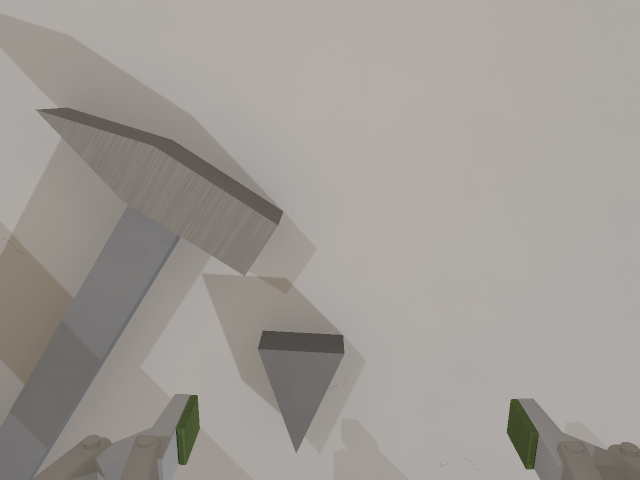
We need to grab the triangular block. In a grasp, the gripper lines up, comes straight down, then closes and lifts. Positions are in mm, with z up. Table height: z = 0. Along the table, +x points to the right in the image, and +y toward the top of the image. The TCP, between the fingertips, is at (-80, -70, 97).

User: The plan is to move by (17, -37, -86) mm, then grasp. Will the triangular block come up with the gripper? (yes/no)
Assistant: no

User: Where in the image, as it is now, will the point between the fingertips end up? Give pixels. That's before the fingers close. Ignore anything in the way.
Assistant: (377, 377)

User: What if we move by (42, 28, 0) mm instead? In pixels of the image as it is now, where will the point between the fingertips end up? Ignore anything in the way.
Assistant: (486, 337)

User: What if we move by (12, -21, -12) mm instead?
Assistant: (384, 443)
